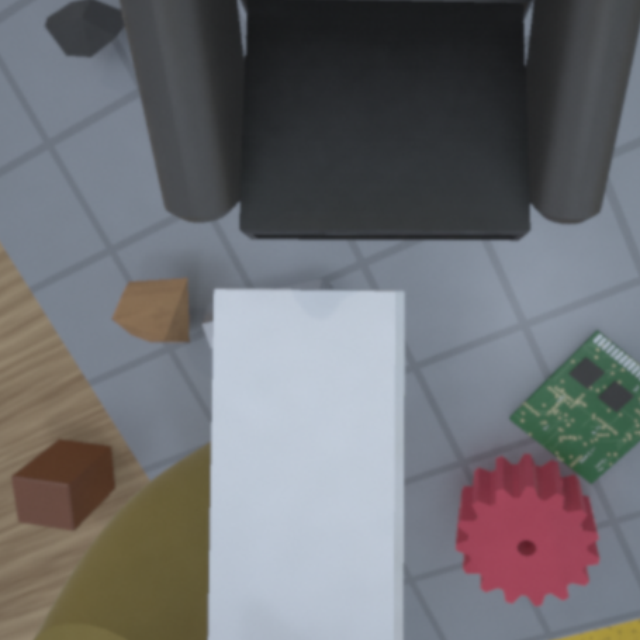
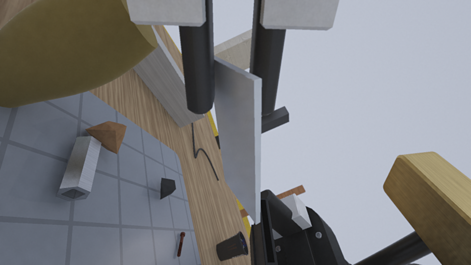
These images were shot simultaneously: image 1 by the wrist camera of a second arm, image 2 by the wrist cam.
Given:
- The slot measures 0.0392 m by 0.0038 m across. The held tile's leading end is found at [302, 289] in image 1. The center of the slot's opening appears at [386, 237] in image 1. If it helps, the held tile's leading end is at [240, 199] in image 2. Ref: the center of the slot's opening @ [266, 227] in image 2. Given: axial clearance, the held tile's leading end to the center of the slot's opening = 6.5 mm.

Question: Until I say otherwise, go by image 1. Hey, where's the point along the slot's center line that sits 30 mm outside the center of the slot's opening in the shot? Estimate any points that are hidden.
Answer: [386, 443]

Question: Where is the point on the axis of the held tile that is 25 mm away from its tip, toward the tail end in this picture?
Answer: [300, 434]

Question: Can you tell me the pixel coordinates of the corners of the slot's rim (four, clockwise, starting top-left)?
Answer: [251, 234], [518, 235], [513, 239], [257, 238]

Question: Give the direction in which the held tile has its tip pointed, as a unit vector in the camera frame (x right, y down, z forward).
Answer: [0.00, -1.00, 0.04]

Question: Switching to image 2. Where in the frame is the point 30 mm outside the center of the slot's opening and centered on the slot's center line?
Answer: [273, 196]

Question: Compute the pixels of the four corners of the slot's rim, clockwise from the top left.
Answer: [260, 199], [265, 199], [274, 262], [267, 262]

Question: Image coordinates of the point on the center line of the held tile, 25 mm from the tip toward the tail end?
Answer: [238, 173]

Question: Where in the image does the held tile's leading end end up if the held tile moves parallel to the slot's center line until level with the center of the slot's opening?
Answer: [240, 205]

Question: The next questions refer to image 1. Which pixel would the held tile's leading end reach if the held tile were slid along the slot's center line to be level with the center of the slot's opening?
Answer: [303, 252]

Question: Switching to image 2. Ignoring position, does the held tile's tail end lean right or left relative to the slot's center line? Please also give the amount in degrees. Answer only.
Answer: 5° left

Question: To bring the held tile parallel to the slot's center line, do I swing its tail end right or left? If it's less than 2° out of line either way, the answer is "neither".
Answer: right

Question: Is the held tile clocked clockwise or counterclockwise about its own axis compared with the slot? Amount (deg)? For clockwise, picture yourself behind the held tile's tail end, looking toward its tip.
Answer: 30° counterclockwise

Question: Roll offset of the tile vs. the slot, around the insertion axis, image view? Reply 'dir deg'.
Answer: ccw 30

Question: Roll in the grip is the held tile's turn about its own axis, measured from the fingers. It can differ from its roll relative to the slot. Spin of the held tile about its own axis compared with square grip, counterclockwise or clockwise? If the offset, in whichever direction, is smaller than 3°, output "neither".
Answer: counterclockwise

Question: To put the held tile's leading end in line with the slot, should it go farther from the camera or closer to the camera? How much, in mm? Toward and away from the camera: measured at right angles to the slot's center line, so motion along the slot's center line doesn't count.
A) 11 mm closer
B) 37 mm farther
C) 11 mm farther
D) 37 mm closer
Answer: A

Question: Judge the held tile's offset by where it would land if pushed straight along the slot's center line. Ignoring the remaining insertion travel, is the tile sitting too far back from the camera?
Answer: Yes.
